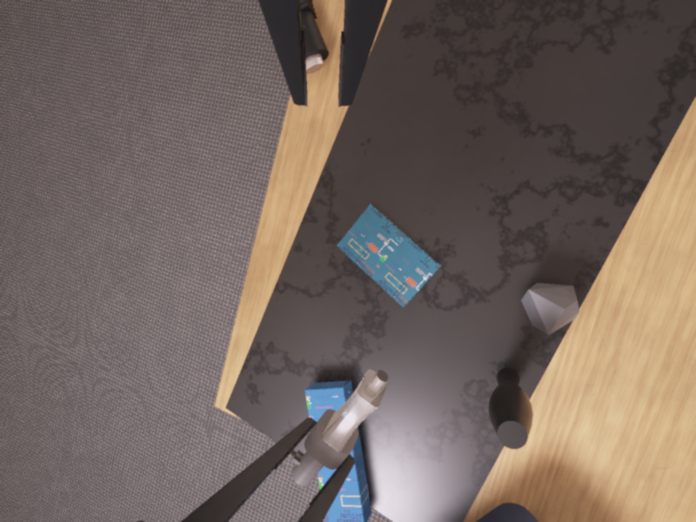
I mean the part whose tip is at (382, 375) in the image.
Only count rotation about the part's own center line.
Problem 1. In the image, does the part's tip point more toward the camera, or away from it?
toward
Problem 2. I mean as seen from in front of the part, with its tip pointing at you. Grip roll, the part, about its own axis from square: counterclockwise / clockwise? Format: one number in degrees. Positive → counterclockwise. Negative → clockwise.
9.5
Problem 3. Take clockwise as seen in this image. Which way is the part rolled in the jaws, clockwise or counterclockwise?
counterclockwise
